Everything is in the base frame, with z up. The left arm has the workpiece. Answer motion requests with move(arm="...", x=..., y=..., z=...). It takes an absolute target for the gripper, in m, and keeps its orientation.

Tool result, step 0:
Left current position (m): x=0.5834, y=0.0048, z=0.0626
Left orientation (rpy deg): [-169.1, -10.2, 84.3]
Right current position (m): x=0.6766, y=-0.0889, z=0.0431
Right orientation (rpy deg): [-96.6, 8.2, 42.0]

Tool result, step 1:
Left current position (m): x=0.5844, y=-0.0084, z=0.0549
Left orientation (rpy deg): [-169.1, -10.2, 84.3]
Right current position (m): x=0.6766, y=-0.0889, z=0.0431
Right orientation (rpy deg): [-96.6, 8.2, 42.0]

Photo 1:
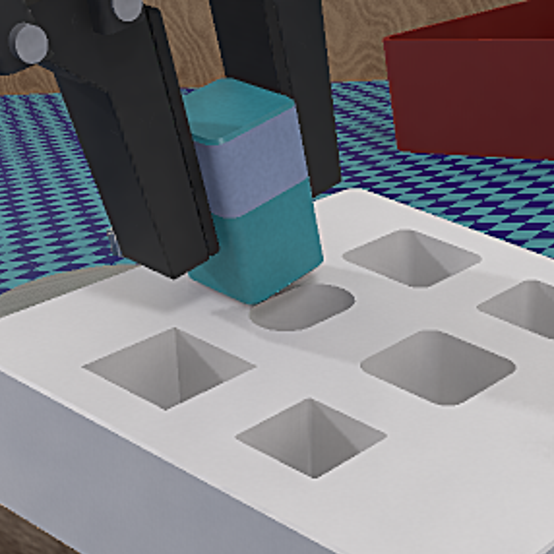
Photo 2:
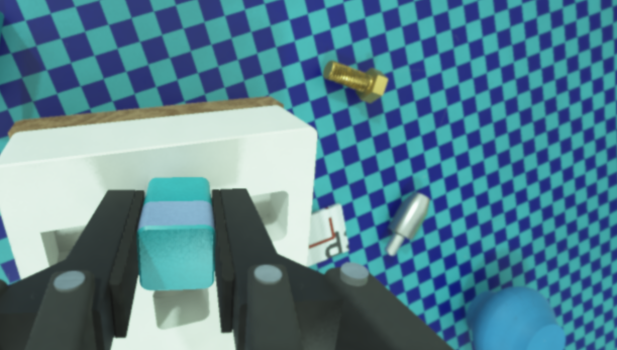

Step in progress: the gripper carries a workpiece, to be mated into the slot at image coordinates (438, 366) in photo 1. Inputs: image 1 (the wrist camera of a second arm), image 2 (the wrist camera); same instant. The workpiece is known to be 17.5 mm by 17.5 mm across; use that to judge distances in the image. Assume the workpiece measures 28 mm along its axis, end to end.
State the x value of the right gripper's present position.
0.6766
